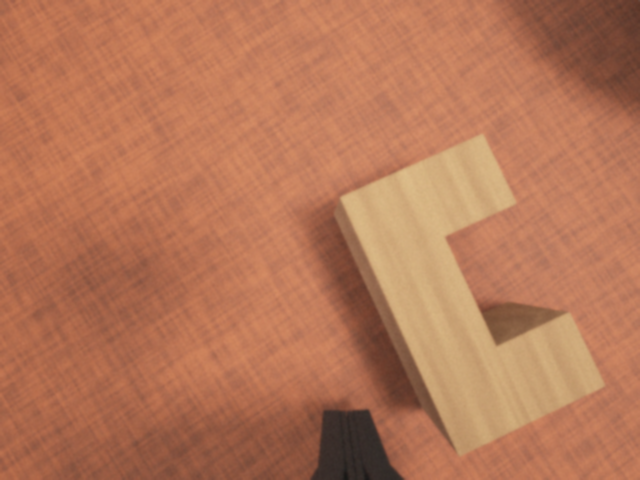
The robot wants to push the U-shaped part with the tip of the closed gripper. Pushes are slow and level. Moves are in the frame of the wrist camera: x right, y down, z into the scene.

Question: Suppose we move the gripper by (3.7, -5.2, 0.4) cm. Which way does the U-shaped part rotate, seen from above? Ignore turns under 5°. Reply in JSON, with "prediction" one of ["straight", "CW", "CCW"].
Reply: {"prediction": "CCW"}
